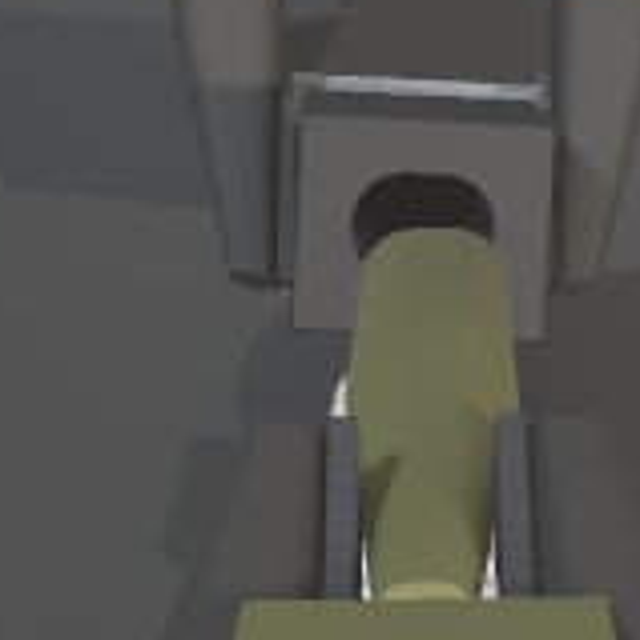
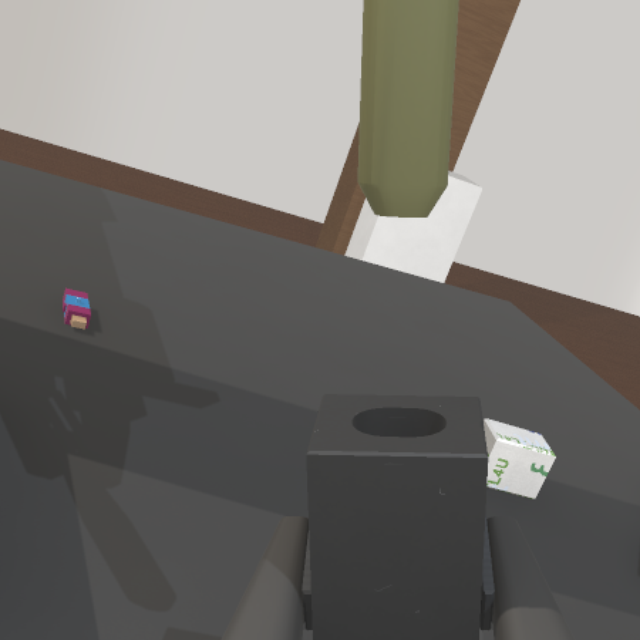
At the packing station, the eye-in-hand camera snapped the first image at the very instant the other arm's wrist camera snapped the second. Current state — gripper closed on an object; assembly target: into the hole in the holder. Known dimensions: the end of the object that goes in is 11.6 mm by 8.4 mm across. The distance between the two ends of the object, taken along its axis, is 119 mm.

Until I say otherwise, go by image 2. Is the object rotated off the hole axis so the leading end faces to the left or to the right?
Left
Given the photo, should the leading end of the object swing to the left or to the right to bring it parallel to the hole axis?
Right
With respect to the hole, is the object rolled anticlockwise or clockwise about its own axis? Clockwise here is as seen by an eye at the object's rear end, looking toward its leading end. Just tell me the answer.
Anticlockwise
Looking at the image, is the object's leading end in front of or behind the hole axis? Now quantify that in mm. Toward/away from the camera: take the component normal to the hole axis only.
0.0 mm
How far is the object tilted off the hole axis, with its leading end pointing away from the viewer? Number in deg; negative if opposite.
-5
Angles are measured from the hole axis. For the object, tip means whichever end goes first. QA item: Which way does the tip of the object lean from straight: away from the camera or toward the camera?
The tip leans 5° toward the camera.
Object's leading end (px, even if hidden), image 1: (434, 268)
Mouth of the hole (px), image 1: (423, 228)
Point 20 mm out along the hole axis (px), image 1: (430, 254)
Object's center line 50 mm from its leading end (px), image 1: (430, 442)
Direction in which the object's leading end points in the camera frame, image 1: [0.00, -0.14, 0.99]
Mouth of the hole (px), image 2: (399, 421)
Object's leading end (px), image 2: (401, 215)
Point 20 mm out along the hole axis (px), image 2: (400, 285)
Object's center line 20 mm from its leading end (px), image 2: (408, 50)
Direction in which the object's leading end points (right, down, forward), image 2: [-0.05, 0.95, 0.30]
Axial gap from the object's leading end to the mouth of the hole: 29.3 mm
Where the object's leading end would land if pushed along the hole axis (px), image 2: (399, 421)
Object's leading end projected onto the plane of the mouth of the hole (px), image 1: (423, 228)
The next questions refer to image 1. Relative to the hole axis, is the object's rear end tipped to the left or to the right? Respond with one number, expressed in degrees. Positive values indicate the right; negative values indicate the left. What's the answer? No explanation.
-2
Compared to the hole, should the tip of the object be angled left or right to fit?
Left.
